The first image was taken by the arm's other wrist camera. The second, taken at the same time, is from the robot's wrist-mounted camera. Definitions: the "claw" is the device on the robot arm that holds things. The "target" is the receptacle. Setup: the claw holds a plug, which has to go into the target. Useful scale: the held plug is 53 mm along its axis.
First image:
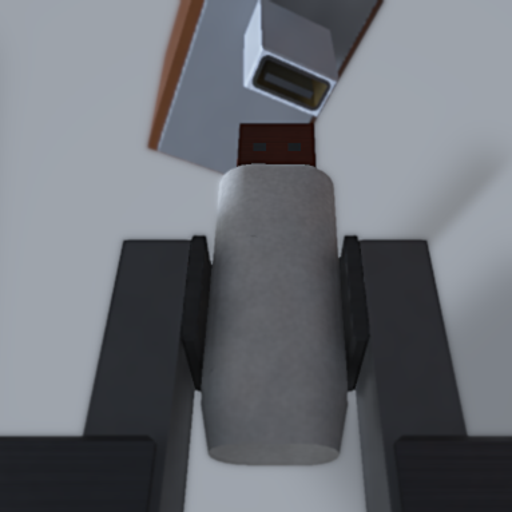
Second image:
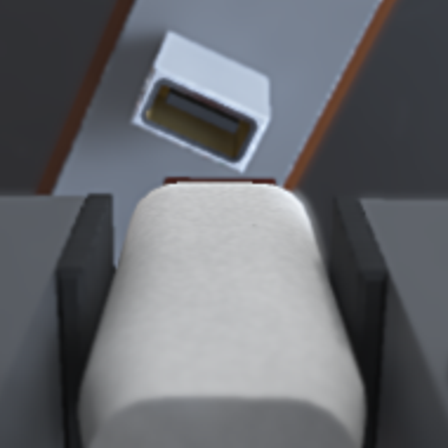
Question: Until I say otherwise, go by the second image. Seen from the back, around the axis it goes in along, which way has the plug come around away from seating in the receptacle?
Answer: Counterclockwise
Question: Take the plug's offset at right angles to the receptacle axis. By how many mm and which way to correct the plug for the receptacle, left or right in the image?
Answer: 4 mm left
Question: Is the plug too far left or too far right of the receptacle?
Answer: right
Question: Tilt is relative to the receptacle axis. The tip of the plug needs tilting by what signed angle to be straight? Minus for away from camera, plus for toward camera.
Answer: +6°
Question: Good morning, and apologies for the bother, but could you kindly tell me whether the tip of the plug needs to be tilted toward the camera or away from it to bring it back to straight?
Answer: Toward
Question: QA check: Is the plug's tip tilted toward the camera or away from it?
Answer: The tip is tilted 6° away from the camera.
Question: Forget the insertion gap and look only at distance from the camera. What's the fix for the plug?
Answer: Move it toward the camera.
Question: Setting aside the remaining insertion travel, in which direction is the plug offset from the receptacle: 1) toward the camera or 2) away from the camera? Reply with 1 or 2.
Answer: 2
